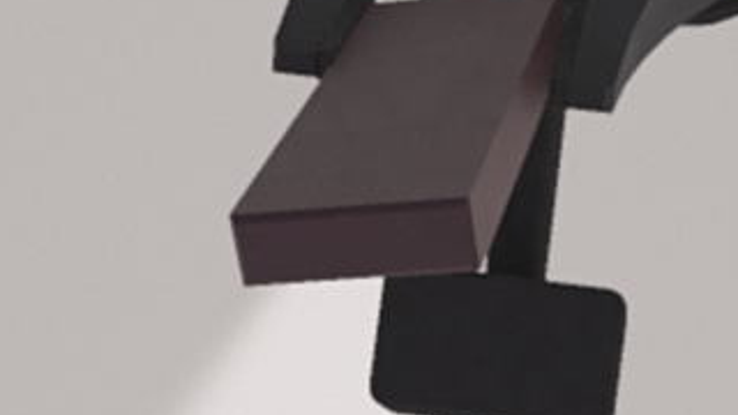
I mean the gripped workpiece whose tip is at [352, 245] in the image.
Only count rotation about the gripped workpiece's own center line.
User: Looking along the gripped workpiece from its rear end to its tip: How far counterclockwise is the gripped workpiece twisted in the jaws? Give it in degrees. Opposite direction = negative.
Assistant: -13
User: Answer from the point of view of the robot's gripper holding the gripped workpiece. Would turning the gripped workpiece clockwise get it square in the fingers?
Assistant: no
